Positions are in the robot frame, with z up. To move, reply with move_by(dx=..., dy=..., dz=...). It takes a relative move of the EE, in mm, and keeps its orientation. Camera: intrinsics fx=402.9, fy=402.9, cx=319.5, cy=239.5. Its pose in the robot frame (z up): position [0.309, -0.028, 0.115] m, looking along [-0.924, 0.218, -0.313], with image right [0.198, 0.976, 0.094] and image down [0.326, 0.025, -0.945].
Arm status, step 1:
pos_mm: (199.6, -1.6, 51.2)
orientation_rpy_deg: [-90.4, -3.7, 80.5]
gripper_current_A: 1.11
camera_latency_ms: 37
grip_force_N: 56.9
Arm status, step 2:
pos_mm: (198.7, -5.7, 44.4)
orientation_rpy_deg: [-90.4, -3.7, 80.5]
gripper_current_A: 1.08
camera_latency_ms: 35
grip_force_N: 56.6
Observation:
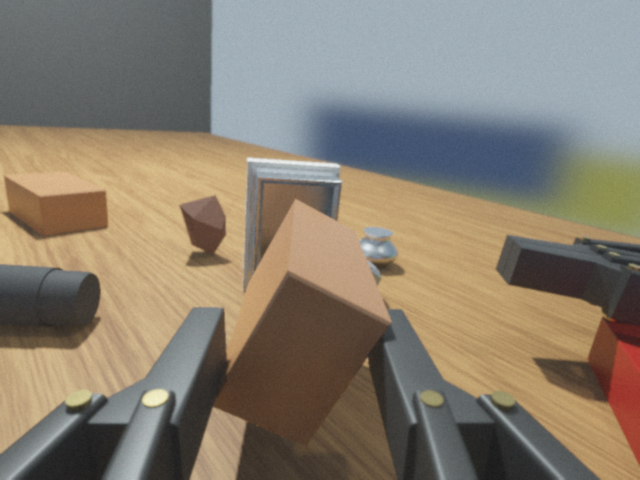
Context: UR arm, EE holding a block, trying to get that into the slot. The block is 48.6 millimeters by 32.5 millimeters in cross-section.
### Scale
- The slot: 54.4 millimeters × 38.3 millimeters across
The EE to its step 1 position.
move_by(dx=0.9, dy=4.1, dz=6.8)
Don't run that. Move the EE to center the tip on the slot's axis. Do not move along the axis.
move_by(dx=0.0, dy=1.8, dz=2.4)
